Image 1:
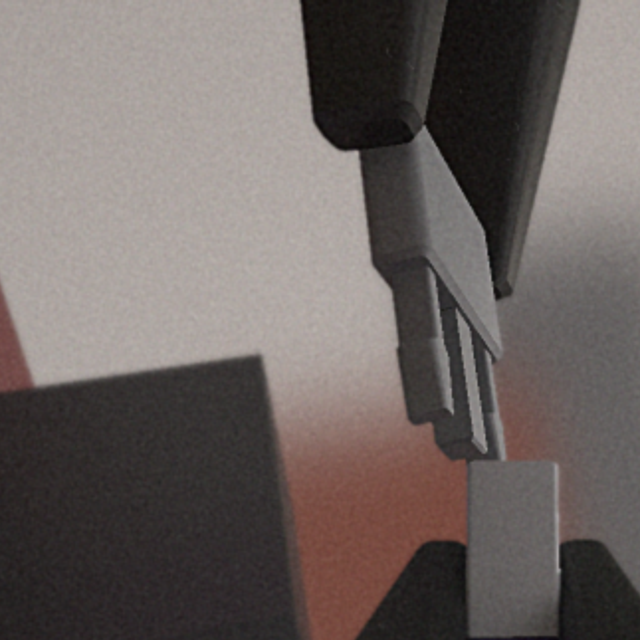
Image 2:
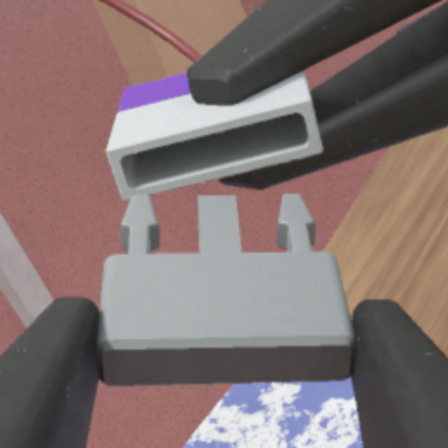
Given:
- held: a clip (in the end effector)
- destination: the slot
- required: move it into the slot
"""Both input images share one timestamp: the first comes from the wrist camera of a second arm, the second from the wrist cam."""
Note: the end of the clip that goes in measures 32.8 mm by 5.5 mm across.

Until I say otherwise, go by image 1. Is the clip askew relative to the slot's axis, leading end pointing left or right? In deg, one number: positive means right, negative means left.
8
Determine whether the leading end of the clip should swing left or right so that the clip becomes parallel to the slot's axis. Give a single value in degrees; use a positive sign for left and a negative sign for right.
8
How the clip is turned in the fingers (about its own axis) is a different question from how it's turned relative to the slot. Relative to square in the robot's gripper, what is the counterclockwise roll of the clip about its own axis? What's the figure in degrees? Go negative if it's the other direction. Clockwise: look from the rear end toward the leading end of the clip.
0
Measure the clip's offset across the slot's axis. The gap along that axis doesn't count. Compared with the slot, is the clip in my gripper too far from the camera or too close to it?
It's too far from the camera.
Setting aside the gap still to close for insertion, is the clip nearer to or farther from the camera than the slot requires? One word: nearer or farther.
farther
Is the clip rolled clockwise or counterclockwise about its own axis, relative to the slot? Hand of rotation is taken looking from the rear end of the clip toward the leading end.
clockwise
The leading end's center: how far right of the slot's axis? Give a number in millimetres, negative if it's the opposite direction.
-6.8
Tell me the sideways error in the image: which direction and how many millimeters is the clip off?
Left, 6.8 mm
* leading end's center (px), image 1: (462, 451)
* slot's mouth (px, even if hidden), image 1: (512, 513)
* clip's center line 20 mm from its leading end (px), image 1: (444, 321)
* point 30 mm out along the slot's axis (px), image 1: (511, 312)
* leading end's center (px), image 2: (216, 207)
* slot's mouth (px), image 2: (214, 151)
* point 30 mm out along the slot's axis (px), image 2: (212, 217)
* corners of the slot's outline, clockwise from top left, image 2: (118, 156), (302, 110), (311, 146), (129, 191)
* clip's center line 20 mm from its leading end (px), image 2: (221, 270)
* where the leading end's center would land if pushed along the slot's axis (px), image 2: (217, 187)
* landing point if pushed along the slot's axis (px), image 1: (461, 517)
